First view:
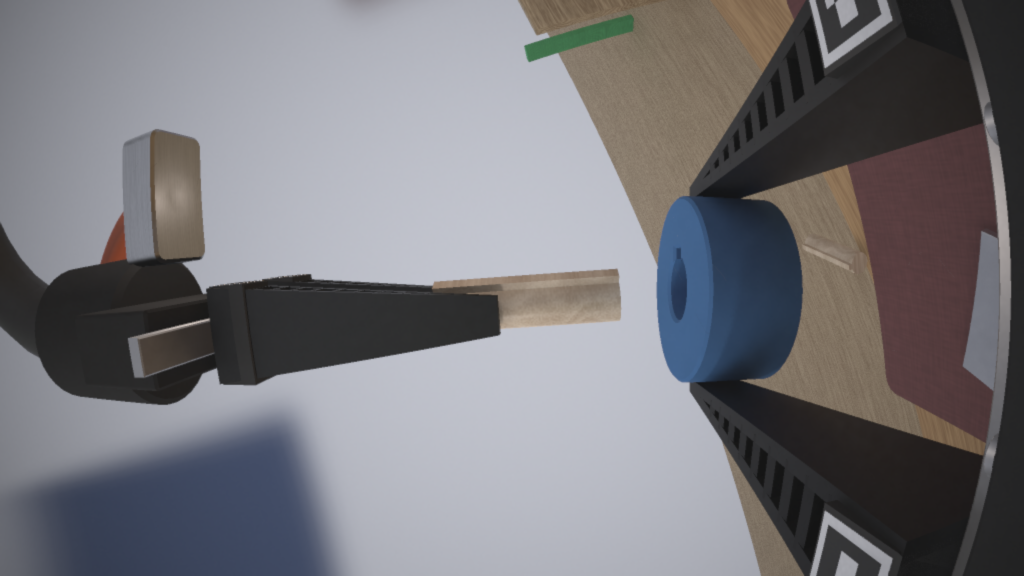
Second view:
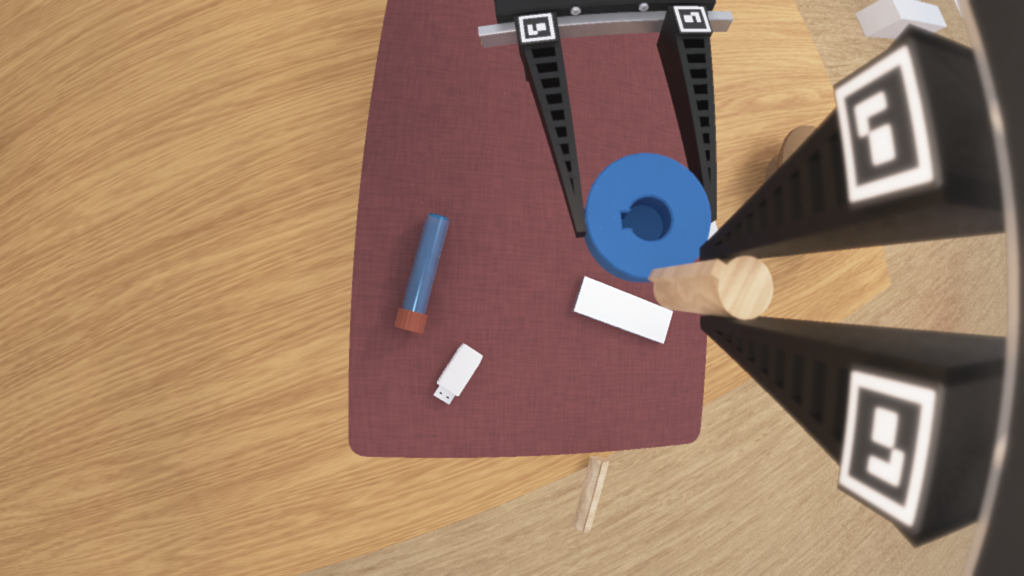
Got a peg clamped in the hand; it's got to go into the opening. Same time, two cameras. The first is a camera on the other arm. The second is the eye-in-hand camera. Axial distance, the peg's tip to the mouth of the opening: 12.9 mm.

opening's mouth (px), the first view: [676, 288]
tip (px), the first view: [617, 297]
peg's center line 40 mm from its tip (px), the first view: [505, 305]
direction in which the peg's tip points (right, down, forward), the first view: [0.99, -0.07, -0.09]
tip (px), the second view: [673, 288]
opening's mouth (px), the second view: [650, 218]
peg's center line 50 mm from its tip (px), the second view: [725, 287]
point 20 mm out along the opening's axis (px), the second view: [659, 208]
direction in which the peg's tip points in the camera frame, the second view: [0.02, 0.00, 1.00]
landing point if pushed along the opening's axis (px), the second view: [666, 289]
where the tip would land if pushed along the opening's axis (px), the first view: [652, 297]
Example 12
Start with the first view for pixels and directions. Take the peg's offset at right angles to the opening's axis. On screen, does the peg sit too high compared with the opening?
No
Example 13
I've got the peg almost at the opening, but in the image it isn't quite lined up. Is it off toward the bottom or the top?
bottom
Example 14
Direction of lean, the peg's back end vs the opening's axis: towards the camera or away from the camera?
away
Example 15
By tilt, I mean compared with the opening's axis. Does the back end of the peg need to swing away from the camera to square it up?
No
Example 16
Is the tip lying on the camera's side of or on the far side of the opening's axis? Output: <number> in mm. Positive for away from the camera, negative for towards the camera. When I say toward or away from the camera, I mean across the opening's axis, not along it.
+30.1
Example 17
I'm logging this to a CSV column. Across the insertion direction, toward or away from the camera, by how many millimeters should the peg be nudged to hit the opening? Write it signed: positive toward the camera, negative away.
30.1
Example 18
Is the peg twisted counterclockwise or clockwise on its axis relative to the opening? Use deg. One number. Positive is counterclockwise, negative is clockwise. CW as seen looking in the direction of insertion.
-34
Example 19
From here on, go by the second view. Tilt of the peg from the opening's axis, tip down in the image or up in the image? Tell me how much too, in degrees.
up, 2°
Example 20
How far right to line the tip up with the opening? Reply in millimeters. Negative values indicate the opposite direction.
-6.2
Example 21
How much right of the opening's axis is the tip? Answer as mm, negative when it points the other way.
+6.2
